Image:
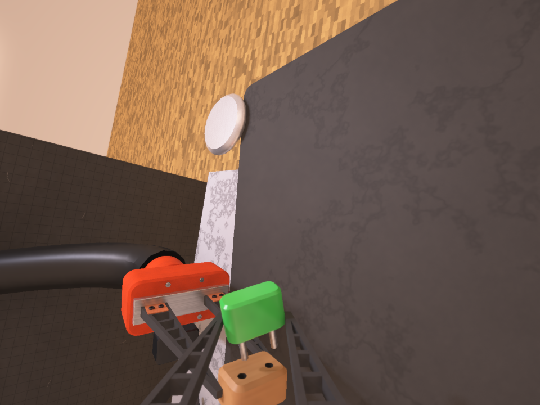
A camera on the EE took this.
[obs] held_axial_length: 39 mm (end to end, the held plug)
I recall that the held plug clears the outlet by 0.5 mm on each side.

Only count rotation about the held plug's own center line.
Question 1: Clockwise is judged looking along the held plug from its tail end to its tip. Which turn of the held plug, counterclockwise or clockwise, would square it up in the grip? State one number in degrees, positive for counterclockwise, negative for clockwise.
-21.3

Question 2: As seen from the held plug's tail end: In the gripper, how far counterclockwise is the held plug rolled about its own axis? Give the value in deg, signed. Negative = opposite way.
+21.3

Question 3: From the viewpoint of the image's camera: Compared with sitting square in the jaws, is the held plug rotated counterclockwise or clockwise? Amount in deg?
counterclockwise, 21.3°
